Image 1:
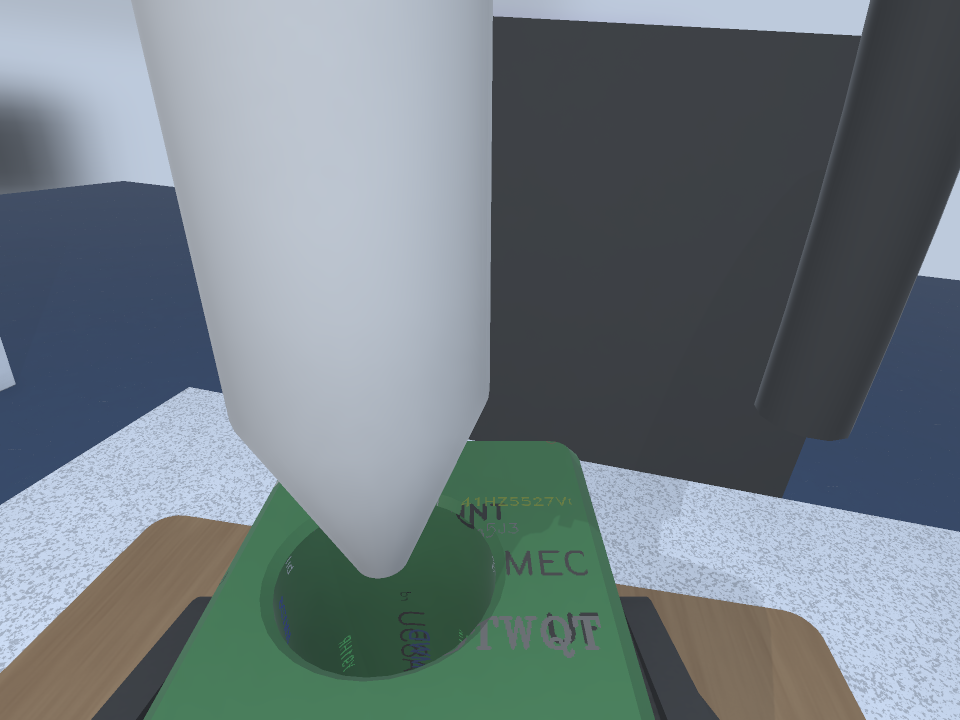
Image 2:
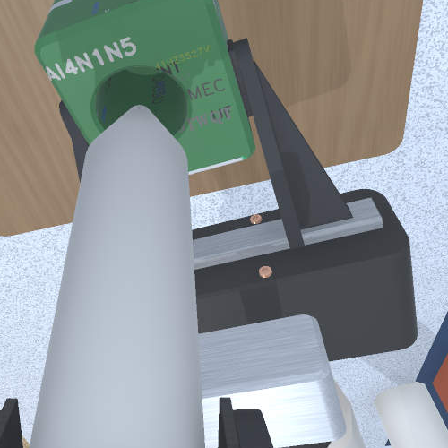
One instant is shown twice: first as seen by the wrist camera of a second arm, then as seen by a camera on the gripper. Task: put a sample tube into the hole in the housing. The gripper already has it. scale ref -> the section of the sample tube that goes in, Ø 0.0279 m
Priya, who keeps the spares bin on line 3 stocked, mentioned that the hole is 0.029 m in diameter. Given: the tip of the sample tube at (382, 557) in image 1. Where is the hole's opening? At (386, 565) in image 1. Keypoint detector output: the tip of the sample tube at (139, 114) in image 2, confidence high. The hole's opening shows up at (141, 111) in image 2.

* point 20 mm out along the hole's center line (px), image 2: (139, 151)
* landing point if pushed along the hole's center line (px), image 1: (383, 565)
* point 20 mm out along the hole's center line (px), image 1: (374, 437)
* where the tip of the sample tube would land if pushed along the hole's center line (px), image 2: (139, 111)
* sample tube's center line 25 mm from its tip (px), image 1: (364, 389)
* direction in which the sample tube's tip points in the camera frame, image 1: [0.00, 0.91, 0.42]

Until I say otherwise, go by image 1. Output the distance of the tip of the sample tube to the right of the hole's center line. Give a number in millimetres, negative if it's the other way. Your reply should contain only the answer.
-0.5

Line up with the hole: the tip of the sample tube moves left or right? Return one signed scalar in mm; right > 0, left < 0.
0.5
